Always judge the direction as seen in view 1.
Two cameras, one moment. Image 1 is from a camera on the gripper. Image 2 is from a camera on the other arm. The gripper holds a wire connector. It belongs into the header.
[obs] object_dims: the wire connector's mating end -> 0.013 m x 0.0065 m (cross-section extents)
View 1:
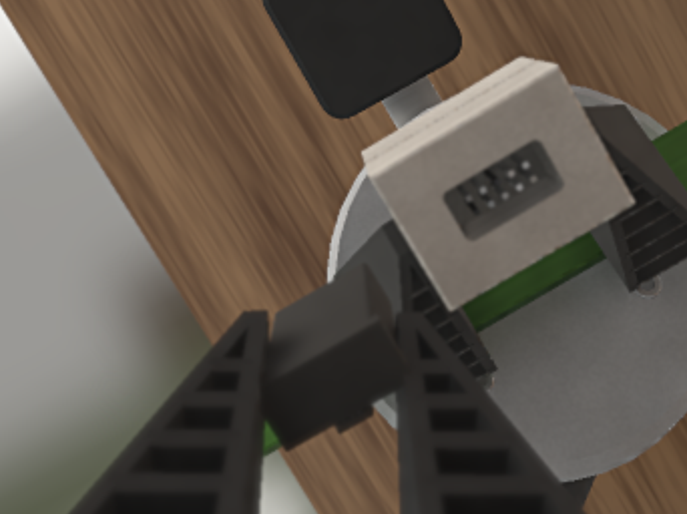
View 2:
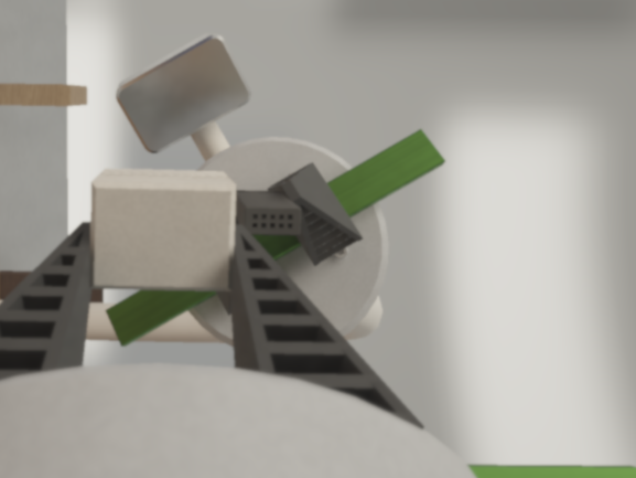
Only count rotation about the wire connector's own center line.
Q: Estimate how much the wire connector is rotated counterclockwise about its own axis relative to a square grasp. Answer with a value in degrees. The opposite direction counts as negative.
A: 31
